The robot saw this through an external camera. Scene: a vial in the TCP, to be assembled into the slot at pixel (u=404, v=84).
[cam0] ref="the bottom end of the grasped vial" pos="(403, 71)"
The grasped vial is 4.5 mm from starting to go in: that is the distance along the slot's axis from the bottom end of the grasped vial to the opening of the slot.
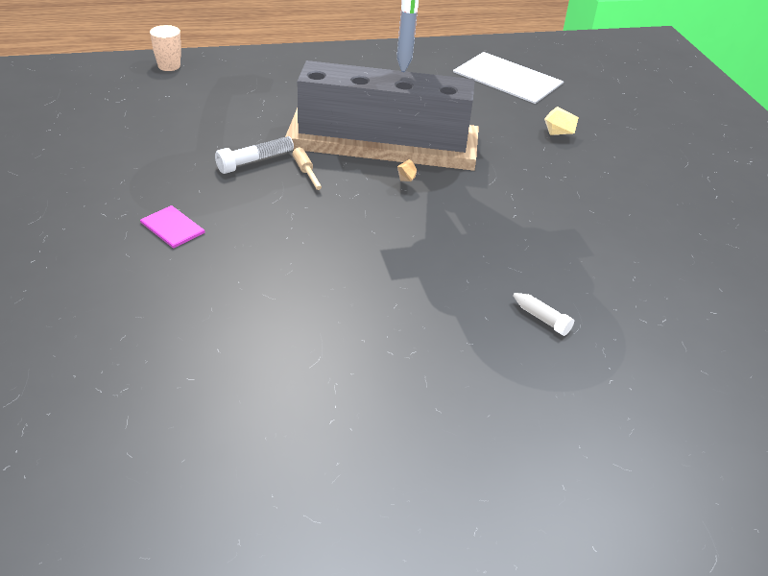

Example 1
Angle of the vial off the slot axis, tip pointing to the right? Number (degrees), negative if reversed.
-1
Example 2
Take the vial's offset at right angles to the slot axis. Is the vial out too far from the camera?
Yes
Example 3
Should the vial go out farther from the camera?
No
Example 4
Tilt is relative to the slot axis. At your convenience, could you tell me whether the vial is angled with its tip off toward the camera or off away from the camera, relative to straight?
Toward
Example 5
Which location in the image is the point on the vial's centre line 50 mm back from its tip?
(409, 8)
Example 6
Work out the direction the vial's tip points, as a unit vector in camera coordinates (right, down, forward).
[-0.08, 0.81, 0.58]
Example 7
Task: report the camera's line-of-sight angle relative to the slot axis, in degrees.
63°
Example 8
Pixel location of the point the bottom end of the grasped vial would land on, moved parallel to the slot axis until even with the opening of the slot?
(402, 76)
